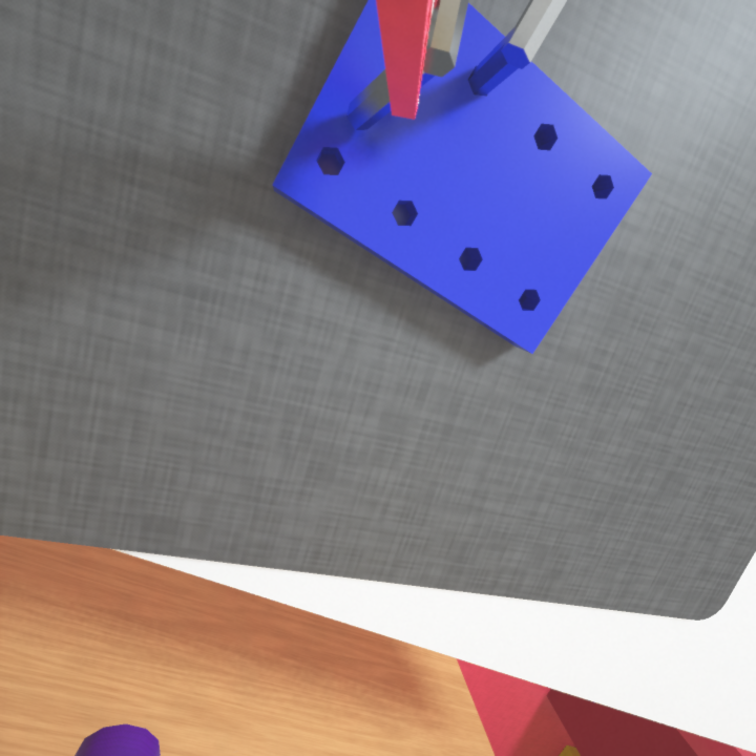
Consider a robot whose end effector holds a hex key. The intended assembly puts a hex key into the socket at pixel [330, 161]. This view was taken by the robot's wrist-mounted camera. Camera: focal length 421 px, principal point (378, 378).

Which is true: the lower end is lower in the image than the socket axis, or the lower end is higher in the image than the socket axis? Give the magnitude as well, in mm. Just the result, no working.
12 mm higher
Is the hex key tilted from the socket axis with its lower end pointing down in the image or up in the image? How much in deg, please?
9.5 degrees down
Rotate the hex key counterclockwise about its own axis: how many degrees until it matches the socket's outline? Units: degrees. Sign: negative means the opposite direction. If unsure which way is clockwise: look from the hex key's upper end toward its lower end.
-12.7
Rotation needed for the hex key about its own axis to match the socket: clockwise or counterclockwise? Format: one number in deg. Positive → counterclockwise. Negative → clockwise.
-12.7
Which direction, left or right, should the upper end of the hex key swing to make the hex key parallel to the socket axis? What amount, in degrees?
22.8 degrees left
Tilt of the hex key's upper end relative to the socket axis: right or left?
Right
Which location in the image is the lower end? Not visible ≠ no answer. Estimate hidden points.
(357, 117)
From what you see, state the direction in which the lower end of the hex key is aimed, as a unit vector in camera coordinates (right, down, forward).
[-0.55, -0.07, 0.83]
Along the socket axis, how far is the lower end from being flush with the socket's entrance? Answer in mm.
Can't tell exactly when looking along the axis: about 0 to 13 mm. A look from the side would settle it.
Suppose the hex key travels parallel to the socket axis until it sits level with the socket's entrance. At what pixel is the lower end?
(355, 121)
